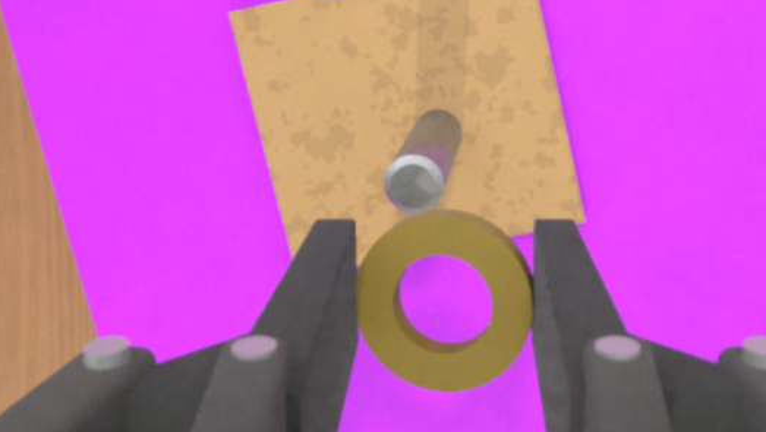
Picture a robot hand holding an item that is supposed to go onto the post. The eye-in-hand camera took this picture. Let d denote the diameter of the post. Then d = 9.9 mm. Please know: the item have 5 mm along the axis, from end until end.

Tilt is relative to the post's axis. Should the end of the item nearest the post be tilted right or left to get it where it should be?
left
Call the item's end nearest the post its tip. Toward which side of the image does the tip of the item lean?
Right
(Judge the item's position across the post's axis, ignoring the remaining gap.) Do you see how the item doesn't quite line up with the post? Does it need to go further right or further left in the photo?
It needs to go further left.
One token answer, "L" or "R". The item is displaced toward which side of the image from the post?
R
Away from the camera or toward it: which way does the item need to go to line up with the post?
toward
